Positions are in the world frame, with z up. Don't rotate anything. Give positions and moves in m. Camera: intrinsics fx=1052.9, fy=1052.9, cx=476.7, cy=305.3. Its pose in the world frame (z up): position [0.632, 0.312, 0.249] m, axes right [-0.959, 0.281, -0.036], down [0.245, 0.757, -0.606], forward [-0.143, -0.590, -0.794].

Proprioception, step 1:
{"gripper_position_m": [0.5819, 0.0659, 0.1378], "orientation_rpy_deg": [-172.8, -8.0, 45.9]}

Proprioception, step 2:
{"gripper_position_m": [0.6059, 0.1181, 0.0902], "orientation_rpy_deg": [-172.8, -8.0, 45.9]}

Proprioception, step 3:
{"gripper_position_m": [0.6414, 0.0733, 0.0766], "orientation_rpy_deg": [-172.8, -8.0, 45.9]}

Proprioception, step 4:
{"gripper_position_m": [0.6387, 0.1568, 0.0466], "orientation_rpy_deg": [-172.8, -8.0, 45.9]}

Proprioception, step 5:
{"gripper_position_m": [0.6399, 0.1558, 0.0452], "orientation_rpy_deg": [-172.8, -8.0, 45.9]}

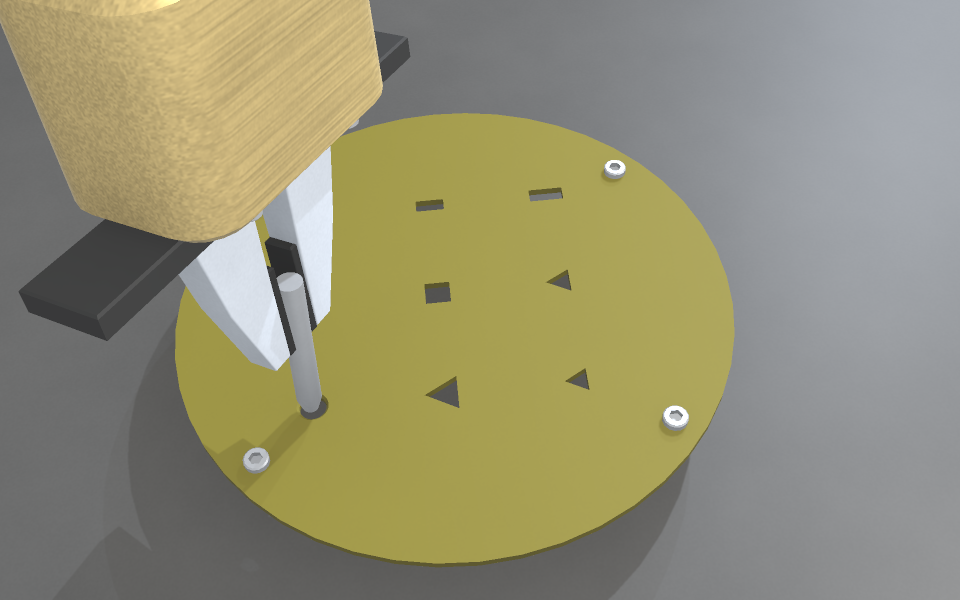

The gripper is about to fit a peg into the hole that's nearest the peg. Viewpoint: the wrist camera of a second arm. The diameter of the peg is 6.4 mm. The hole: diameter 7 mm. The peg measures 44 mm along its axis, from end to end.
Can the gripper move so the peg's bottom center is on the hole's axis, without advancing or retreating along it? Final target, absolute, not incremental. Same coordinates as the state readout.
[0.6395, 0.1550, 0.0452]
